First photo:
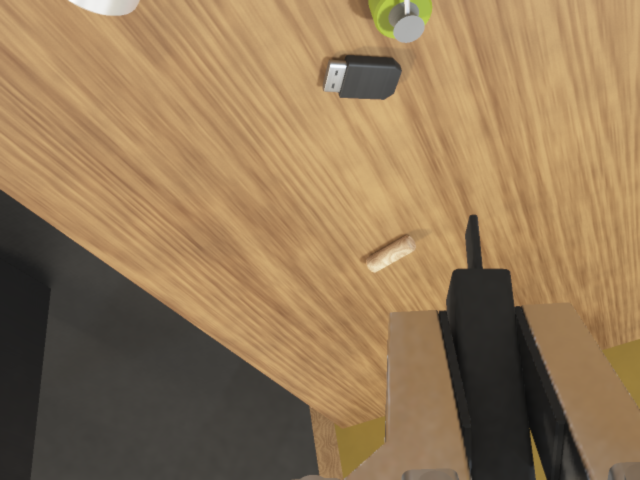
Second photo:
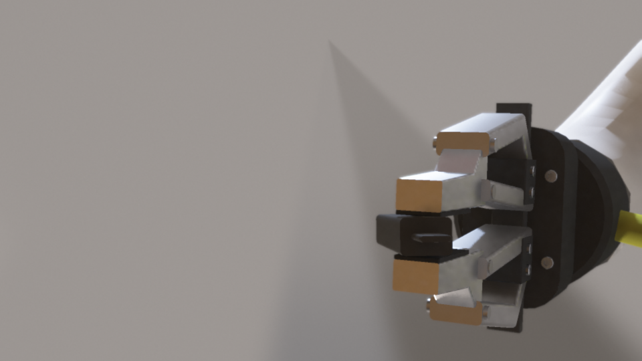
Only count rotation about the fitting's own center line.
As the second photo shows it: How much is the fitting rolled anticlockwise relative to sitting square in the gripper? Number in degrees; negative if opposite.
3

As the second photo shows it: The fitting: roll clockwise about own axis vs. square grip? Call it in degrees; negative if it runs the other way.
-3
